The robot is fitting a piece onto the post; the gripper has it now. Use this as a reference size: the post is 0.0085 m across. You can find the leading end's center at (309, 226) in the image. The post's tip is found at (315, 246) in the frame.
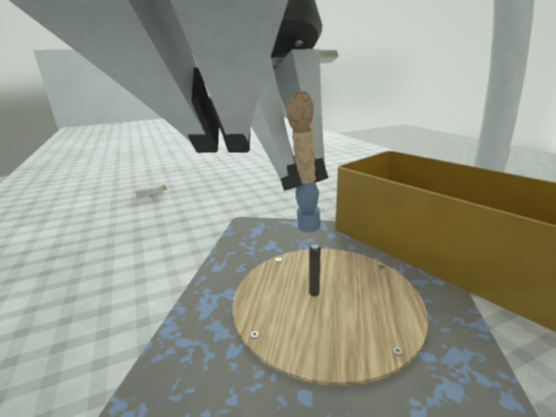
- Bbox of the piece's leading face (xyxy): [298, 220, 320, 232]
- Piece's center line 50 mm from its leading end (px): (304, 160)
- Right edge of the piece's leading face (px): (320, 226)
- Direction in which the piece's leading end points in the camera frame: [0.11, 0.89, 0.45]
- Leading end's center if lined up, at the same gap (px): (315, 231)
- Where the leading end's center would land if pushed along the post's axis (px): (309, 241)
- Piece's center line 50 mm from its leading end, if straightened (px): (309, 159)

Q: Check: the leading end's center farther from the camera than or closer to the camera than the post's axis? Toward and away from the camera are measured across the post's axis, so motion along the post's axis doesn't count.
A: Farther

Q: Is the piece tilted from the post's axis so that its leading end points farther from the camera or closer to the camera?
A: Farther

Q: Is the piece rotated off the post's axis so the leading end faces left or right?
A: Right

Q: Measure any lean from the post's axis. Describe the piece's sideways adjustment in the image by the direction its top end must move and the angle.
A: Right, 3.9°
